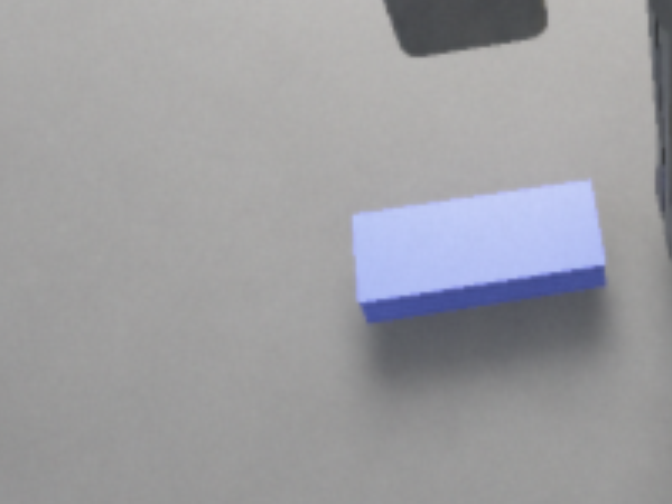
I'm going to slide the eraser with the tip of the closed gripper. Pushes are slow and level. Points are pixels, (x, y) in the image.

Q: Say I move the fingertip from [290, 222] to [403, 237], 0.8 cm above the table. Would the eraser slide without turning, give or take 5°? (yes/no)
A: yes
